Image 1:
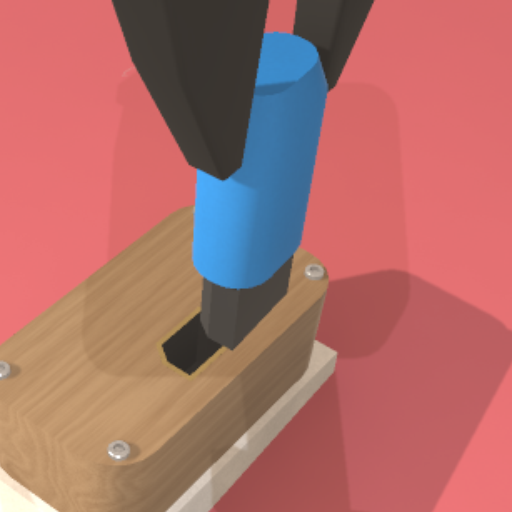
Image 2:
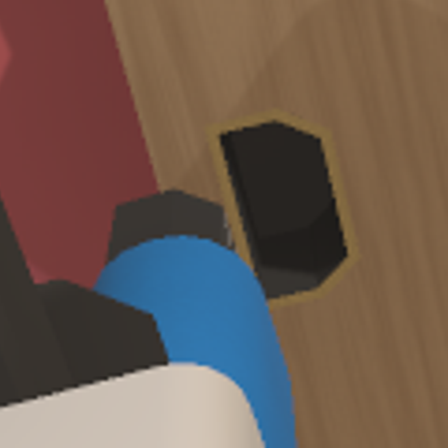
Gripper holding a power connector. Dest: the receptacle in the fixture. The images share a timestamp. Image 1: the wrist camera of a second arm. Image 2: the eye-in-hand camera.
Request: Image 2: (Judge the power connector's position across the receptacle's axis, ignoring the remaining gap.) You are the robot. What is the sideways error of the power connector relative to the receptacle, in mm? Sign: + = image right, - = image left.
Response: -9.9 mm
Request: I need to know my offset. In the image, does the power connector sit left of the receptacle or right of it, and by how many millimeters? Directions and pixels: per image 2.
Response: Left of it, 9.9 mm
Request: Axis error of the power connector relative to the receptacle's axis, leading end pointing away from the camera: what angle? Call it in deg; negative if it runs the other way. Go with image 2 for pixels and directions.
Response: 2.6
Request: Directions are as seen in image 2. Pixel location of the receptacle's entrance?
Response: x=287, y=208
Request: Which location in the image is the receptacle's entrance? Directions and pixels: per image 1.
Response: x=200, y=338
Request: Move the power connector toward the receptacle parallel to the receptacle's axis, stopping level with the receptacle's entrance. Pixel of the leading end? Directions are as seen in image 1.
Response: x=231, y=364
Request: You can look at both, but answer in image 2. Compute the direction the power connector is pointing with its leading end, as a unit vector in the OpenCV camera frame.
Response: [0.02, -0.43, 0.90]
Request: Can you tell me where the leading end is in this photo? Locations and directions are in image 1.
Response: x=239, y=311
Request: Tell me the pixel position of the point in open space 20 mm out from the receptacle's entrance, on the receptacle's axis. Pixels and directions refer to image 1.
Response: x=207, y=267
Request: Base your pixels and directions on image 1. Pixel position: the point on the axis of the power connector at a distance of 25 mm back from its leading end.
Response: x=251, y=211
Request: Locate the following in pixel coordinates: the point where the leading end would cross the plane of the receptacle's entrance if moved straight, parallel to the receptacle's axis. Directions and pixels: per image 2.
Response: x=195, y=217
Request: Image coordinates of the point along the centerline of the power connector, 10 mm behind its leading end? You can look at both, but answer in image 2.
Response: x=192, y=324
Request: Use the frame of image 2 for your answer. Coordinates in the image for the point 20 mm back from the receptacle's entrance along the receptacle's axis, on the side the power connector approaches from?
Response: x=297, y=293
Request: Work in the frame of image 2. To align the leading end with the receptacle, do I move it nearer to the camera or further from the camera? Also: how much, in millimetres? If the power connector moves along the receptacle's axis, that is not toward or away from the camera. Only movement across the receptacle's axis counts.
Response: nearer, 0.4 mm
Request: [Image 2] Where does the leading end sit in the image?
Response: x=194, y=280
